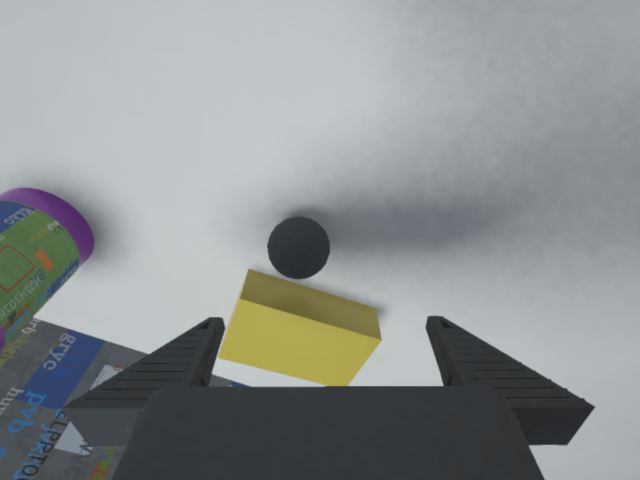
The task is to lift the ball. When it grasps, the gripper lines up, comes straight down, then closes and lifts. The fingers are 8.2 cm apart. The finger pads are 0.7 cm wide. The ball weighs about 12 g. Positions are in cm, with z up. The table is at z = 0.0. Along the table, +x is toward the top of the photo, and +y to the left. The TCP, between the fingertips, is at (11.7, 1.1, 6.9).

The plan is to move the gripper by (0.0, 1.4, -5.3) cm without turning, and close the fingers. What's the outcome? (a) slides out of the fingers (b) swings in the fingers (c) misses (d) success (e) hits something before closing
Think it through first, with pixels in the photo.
Open fingertips: (222, 248) and (375, 247)
Their height above the table: 1.6 cm
Way in: clear.
The fingers overlap it by 1.7 cm from their tips.
Width at the pads: 3.2 cm
Once gripped, the pads press on it head-on.
Weight: about 12 g
Center of mass: (298, 247), 0.1 cm horizontally from the middle of where it's gripped
The pads can hold that.
Answer: d

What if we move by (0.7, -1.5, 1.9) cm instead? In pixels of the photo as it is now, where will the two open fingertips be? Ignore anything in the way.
(249, 348) and (485, 347)

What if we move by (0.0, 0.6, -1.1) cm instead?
(216, 304) and (405, 303)

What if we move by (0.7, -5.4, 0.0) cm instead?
(356, 310) and (565, 309)

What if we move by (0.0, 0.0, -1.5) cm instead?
(232, 297) and (417, 296)

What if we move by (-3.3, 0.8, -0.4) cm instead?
(220, 366) and (395, 365)

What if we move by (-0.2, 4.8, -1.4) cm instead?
(123, 301) and (307, 299)

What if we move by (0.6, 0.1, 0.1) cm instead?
(218, 312) and (425, 311)

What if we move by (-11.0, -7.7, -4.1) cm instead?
(375, 392) and (496, 392)
